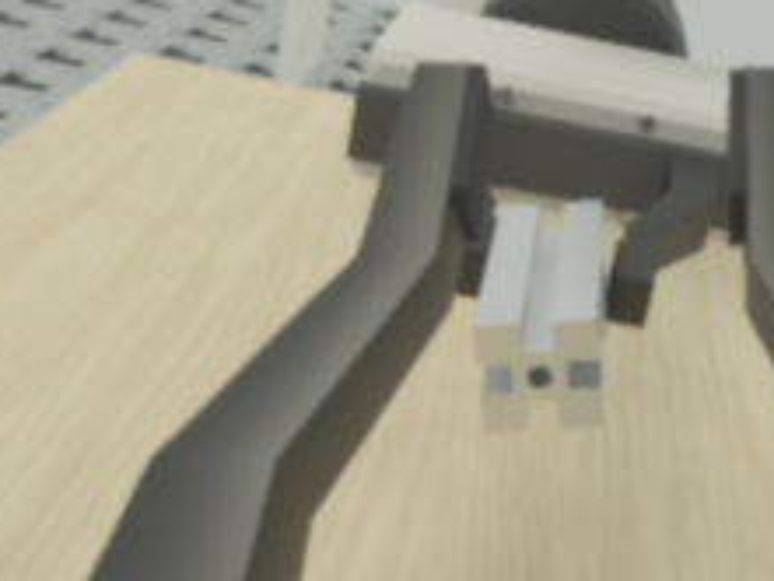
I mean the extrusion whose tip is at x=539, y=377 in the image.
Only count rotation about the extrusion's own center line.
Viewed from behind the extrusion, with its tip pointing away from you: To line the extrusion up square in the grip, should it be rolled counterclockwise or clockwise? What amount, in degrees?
counterclockwise, 15.0°
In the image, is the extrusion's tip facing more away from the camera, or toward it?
toward
